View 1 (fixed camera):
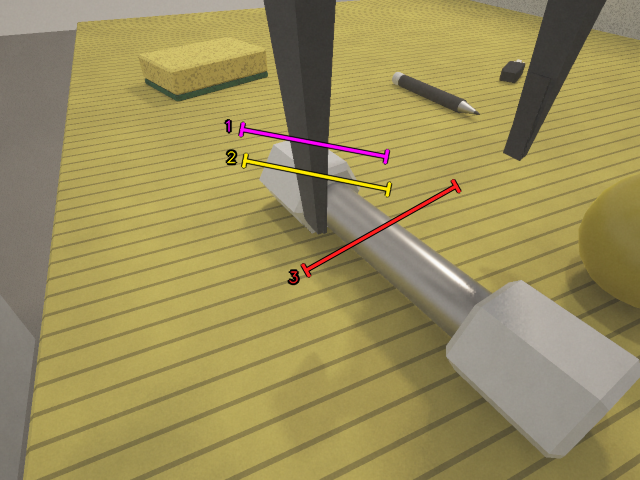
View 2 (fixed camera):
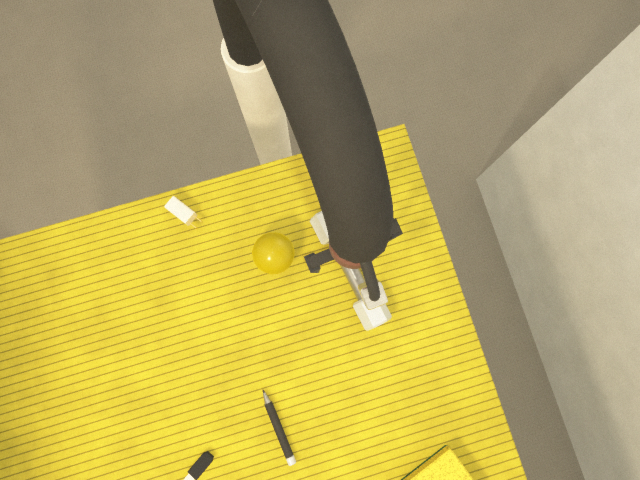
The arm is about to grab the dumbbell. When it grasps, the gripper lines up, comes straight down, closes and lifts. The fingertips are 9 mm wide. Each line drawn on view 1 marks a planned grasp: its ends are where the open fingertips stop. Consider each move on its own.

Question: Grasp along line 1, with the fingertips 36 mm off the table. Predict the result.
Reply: It slips out as the fingers close.

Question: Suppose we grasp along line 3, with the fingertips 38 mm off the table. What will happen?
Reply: The fingers miss it, and close on air.
